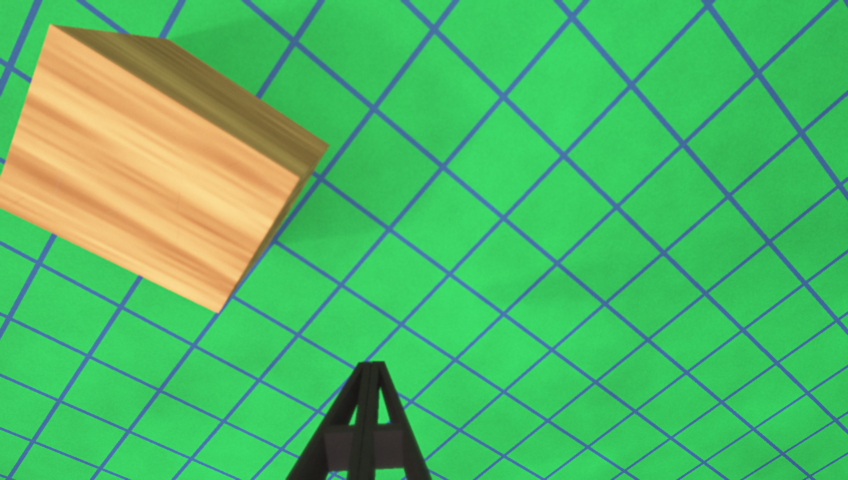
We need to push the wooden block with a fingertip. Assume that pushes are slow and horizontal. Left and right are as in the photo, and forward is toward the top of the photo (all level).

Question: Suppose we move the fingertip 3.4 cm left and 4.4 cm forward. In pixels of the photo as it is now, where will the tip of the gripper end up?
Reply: (226, 238)

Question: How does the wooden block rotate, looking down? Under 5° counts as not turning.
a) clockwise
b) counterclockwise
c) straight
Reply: c
